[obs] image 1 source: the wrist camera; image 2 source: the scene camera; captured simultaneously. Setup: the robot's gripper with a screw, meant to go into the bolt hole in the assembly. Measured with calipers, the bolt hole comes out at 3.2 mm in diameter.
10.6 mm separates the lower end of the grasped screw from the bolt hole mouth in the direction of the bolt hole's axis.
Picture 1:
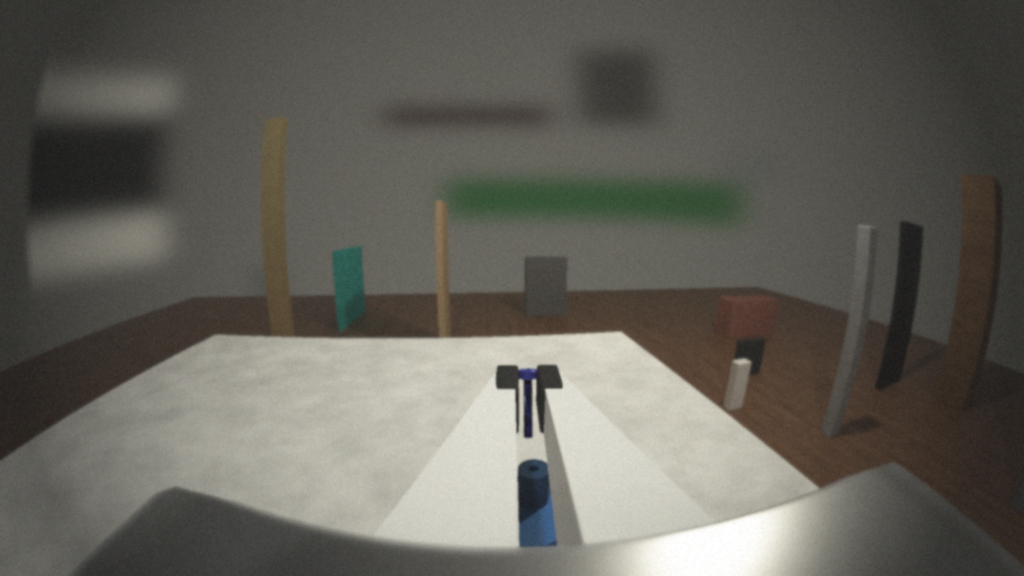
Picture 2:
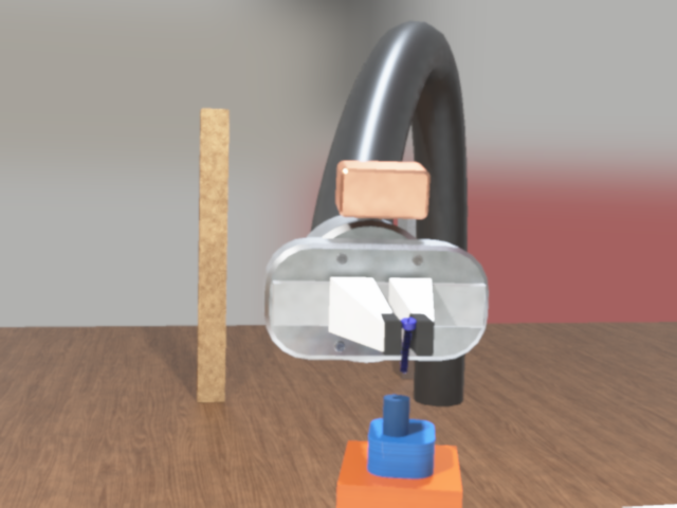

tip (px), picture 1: [528, 437]
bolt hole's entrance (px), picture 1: [534, 468]
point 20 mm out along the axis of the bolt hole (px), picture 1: [535, 413]
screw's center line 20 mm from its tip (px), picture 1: [527, 371]
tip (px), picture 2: [403, 371]
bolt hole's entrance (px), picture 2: [396, 397]
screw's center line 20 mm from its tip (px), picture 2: [408, 321]
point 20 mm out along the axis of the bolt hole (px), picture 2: [398, 345]
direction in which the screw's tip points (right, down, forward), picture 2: [-0.06, 0.94, 0.34]
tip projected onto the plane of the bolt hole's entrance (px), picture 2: [402, 399]
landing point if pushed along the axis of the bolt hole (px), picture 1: [527, 464]

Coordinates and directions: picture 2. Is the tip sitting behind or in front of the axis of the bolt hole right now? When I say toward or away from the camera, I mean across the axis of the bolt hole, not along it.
in front

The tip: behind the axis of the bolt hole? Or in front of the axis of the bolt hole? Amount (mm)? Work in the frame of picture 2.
in front, 1.7 mm

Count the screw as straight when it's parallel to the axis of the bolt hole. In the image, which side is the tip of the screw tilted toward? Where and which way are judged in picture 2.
Left

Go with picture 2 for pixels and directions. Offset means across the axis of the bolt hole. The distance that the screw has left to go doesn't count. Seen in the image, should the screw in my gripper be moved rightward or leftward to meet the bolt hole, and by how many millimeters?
Leftward, 2.2 mm

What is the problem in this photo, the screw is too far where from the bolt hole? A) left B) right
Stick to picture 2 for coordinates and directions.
B

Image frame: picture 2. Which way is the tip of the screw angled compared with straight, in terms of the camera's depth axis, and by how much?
Away from the camera, 14.0°

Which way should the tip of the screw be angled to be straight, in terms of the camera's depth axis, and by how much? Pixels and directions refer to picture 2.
Toward the camera, 14.0°
